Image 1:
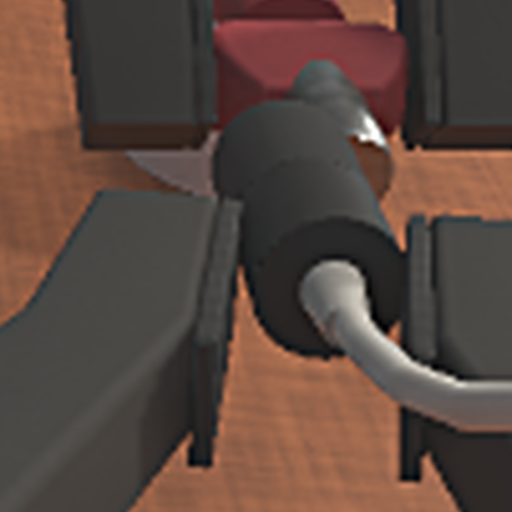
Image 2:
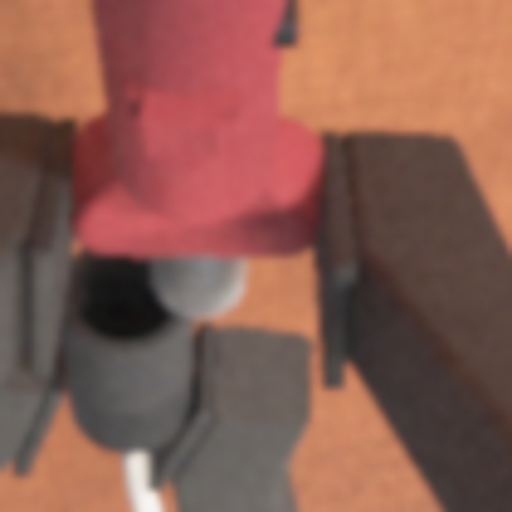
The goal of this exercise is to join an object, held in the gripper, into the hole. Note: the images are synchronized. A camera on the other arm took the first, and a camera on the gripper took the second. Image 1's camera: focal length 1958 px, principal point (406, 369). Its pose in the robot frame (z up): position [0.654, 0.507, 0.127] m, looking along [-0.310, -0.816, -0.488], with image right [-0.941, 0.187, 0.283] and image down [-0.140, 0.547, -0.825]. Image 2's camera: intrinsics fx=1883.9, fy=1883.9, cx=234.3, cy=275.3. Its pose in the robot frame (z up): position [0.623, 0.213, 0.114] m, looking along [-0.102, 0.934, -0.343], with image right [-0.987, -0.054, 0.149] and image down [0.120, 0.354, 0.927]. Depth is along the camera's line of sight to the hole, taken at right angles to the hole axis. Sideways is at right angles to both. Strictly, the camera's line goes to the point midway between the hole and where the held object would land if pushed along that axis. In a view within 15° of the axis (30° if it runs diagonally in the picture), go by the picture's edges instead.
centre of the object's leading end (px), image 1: (350, 176)
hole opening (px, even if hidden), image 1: (280, 163)
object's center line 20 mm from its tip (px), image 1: (303, 75)
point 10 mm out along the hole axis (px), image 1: (262, 119)
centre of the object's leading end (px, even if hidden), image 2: (200, 275)
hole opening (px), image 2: (126, 293)
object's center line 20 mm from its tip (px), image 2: (196, 181)
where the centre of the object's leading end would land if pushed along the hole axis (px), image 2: (199, 280)
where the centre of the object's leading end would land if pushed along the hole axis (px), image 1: (352, 180)

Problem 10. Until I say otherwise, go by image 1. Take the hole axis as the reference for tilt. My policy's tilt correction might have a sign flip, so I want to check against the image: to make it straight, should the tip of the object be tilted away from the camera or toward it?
The tip should be tilted toward the camera.

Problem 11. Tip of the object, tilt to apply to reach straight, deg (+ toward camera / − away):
5°

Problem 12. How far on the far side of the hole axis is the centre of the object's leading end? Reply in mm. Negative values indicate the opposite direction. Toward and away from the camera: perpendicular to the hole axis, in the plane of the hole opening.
4.1

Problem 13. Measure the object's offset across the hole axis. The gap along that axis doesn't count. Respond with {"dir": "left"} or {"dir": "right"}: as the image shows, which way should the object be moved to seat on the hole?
{"dir": "left"}

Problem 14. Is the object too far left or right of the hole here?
right
